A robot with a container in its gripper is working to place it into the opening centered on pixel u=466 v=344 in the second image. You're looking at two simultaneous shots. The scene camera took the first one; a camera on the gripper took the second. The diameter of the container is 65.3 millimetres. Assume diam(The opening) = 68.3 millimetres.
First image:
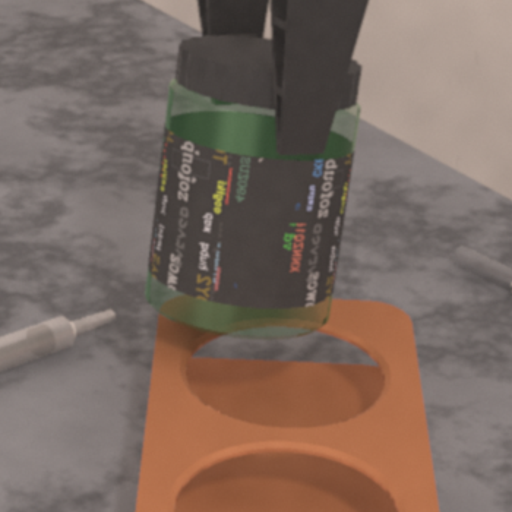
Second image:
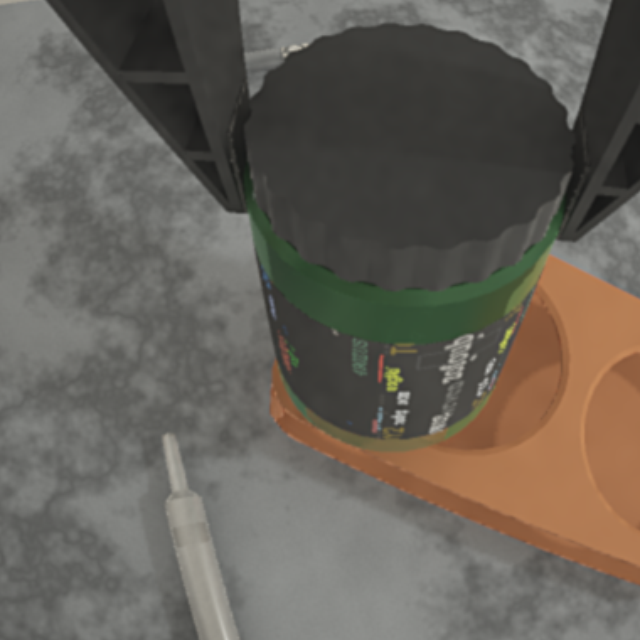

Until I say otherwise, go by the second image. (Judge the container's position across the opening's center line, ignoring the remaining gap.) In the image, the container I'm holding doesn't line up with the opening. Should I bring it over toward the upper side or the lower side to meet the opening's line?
upper

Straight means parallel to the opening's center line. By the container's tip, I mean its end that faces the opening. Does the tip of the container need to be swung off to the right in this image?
No.

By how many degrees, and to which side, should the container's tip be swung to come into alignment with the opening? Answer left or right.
8 degrees, left

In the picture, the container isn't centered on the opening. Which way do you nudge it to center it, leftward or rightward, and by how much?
Rightward, 27 mm

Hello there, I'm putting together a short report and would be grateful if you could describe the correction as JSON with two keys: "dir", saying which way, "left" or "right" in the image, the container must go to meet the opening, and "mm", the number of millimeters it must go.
{"dir": "right", "mm": 27}

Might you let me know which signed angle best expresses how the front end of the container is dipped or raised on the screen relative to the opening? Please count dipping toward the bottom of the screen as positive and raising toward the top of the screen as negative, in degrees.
+9°
